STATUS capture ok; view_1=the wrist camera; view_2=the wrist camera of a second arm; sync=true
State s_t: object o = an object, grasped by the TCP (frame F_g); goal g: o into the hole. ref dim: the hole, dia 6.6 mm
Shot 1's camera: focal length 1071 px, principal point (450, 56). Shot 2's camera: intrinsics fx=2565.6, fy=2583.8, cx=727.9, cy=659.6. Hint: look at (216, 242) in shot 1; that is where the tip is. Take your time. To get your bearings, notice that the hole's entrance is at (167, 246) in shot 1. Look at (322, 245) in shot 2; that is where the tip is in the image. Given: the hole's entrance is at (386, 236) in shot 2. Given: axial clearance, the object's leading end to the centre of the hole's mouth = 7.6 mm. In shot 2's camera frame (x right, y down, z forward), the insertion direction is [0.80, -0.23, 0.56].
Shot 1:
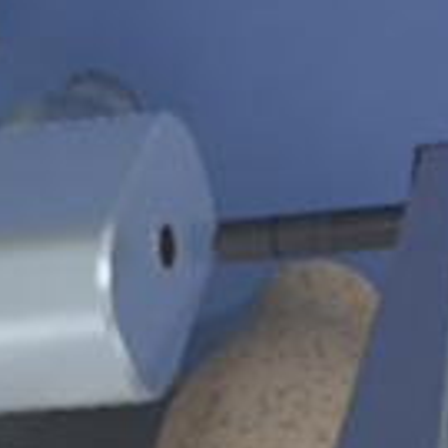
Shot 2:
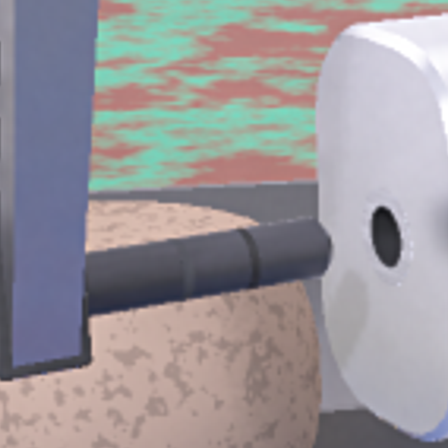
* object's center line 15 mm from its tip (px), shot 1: (316, 233)
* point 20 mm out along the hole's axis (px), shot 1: (298, 234)
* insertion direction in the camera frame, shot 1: [-0.99, 0.10, 0.11]
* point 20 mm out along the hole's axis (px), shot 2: (216, 264)
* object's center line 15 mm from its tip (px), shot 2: (193, 267)
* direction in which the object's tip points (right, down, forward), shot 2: [0.79, -0.23, 0.56]
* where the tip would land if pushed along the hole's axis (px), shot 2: (385, 235)
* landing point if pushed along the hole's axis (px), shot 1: (167, 247)
